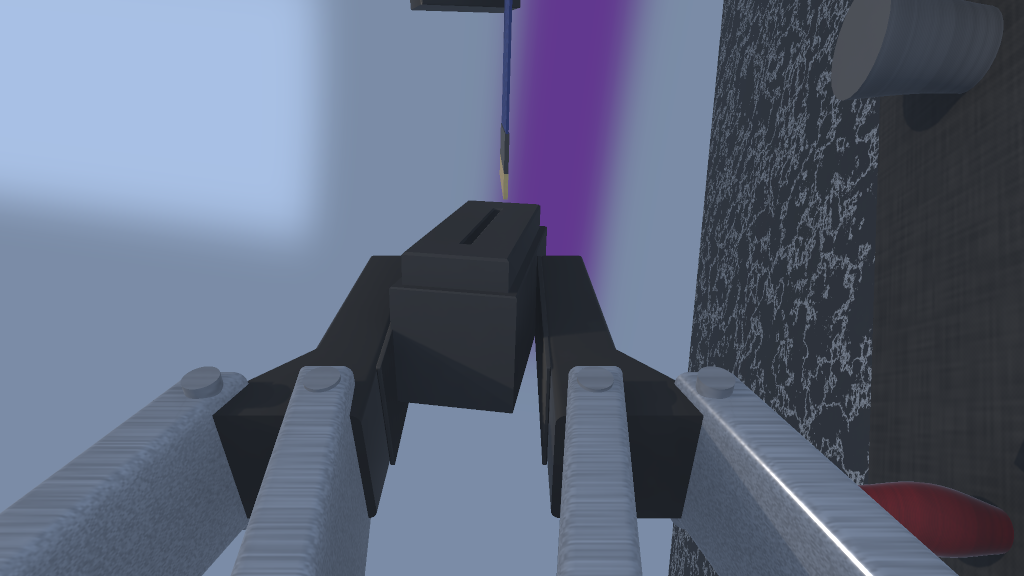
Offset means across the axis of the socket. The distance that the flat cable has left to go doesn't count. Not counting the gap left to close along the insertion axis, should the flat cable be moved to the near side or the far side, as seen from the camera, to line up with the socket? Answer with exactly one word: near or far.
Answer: near
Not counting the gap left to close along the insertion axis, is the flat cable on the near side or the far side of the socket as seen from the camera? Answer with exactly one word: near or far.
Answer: far
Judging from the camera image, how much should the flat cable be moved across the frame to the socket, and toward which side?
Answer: 3.3 mm toward the left
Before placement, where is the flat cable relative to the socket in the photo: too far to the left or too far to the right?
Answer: It's too far to the right.
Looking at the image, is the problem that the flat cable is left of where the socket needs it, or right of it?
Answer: It's right of it.
